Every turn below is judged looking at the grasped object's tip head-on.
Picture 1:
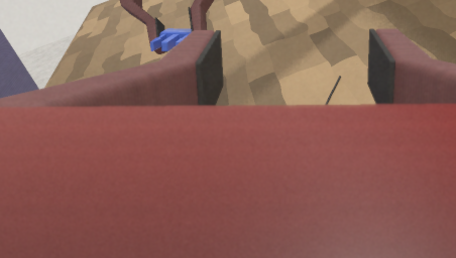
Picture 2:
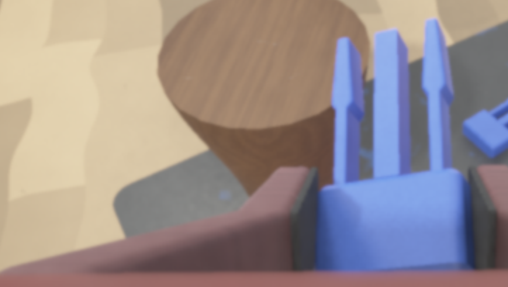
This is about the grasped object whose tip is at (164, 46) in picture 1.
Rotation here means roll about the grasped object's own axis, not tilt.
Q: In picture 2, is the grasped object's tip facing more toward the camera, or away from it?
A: Away
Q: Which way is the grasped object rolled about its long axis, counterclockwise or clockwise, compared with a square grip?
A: Clockwise
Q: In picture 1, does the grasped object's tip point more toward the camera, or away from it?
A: Toward
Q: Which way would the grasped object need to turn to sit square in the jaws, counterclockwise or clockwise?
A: Counterclockwise
